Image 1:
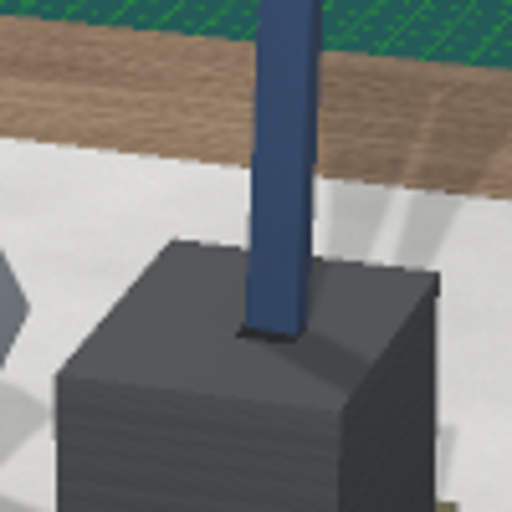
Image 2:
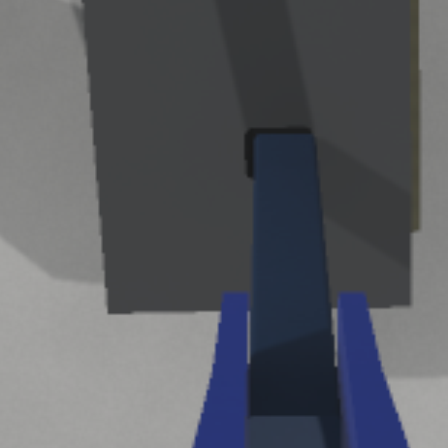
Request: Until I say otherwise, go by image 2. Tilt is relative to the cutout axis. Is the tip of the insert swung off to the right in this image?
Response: No.
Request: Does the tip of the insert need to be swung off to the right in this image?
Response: Yes.
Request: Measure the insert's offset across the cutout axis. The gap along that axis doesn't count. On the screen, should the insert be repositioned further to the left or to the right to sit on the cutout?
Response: It should be repositioned further to the left.
